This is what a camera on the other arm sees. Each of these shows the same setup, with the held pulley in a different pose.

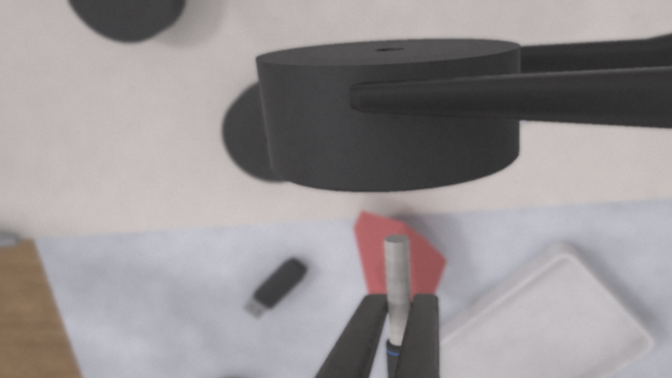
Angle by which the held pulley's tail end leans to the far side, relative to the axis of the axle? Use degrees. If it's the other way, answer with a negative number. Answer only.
0
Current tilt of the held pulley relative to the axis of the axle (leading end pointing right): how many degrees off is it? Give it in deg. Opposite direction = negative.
1
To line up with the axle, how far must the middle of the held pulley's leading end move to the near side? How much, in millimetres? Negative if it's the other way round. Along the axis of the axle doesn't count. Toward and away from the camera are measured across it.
-3.6
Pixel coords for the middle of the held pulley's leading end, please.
(396, 157)
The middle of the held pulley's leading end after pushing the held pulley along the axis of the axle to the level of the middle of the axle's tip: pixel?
(400, 244)

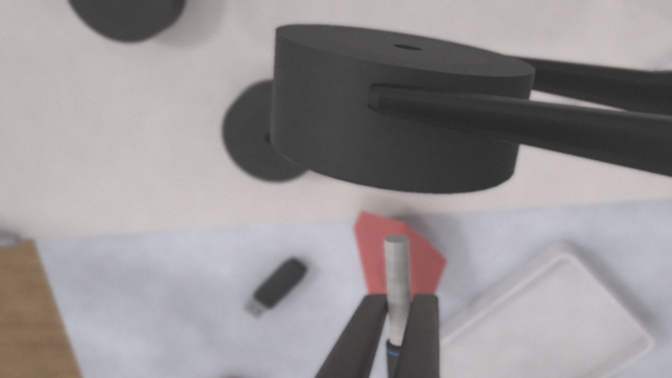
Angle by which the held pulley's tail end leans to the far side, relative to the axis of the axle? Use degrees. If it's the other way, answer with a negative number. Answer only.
-3
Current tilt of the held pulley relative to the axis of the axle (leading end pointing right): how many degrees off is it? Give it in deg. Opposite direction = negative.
-10
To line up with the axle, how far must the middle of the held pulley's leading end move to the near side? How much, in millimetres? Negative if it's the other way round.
-1.4
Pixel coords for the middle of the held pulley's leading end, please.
(394, 152)
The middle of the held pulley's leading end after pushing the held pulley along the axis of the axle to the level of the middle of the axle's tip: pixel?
(398, 240)
